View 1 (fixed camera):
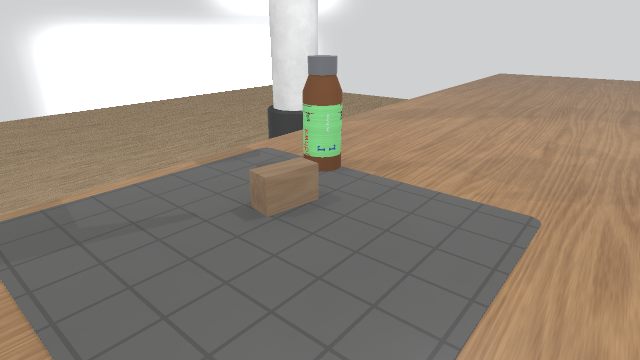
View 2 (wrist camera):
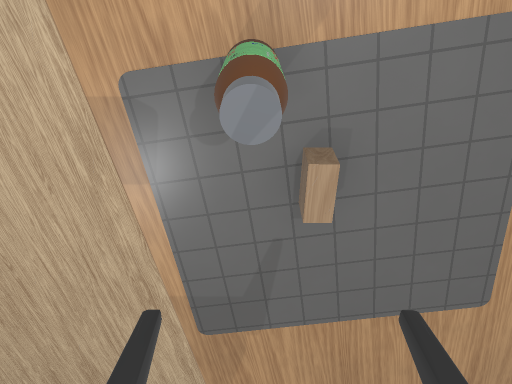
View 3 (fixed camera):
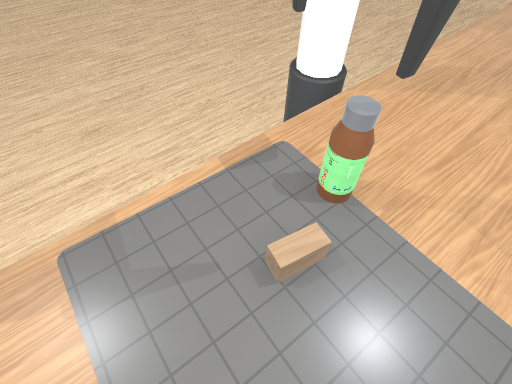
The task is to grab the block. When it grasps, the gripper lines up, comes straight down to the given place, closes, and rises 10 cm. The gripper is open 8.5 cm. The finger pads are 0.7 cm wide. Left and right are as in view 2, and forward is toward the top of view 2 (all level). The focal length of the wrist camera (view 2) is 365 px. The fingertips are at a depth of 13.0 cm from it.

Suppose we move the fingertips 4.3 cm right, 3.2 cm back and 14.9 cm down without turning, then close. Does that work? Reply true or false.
true

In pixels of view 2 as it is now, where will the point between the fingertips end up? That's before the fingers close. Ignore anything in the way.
(324, 190)
